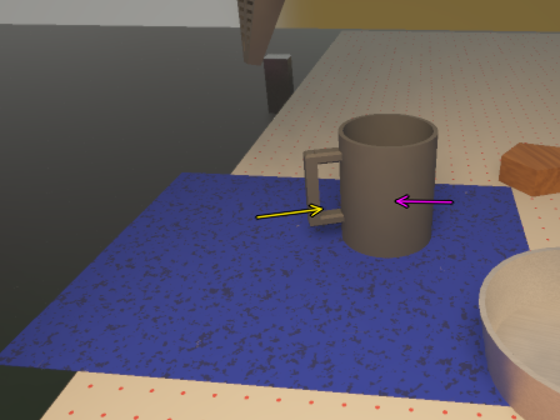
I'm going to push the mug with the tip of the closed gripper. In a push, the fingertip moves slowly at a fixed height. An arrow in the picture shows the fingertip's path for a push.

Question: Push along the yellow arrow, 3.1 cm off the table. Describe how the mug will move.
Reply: It slides along with almost no turn.
